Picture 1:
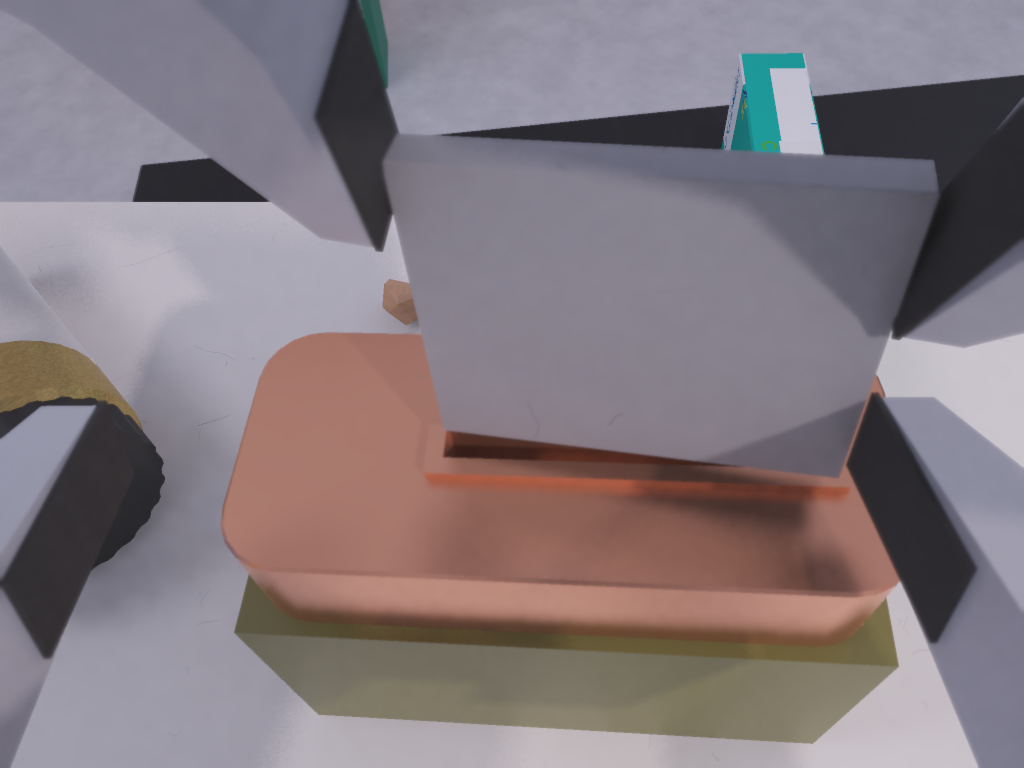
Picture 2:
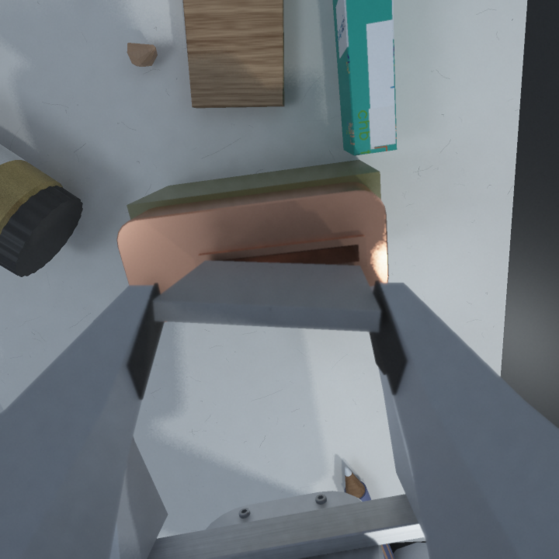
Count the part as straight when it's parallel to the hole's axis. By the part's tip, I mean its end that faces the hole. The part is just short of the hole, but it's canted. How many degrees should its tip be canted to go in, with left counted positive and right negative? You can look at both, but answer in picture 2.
+4°

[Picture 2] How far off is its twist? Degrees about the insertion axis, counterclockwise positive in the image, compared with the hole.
-8

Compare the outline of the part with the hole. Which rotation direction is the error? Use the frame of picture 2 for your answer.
Clockwise

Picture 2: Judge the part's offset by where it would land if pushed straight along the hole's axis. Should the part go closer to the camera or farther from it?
Closer

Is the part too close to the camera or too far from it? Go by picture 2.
Too far

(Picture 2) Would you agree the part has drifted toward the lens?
No

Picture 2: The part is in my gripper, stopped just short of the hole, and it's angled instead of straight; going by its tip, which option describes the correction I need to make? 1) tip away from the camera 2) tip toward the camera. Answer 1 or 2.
2

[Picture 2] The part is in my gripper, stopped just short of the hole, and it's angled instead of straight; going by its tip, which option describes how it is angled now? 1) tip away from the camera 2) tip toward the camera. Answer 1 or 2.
1
